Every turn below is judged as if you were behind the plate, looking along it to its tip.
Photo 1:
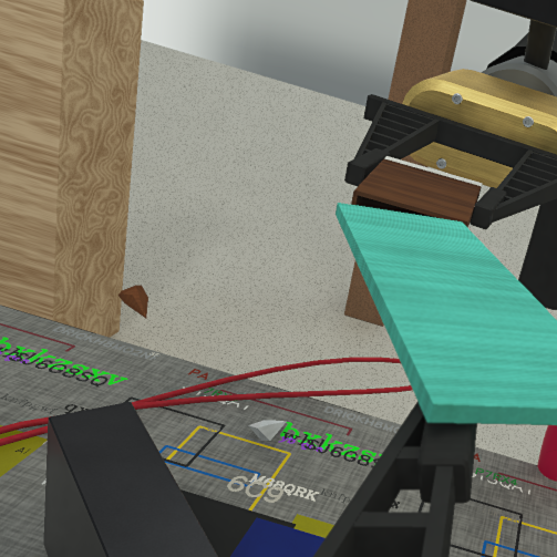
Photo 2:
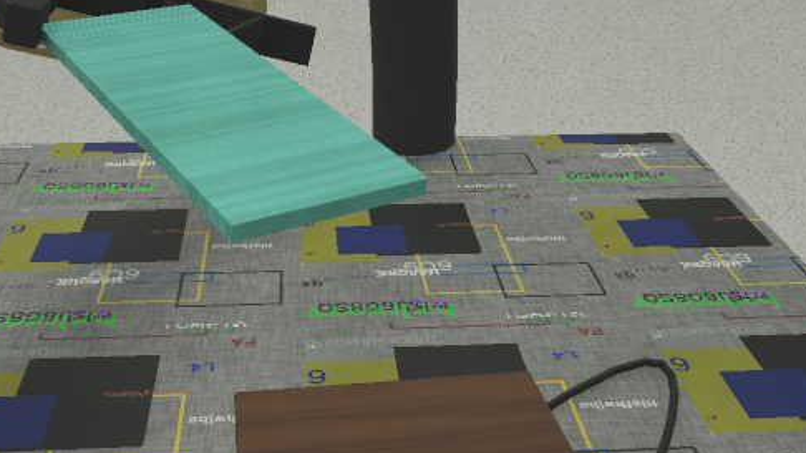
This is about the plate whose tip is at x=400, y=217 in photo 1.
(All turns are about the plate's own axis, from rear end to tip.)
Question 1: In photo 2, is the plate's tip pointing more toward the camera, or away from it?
Toward

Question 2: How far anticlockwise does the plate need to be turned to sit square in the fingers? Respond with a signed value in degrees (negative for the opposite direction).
15.6

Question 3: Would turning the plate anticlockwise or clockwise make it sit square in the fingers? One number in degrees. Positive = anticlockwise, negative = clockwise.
15.6
